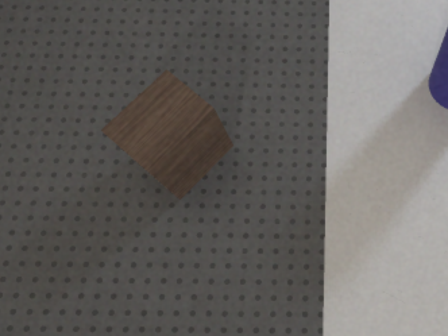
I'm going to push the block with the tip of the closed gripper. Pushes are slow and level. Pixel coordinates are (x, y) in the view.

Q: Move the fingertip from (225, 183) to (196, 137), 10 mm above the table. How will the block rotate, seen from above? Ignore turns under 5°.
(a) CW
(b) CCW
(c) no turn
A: b
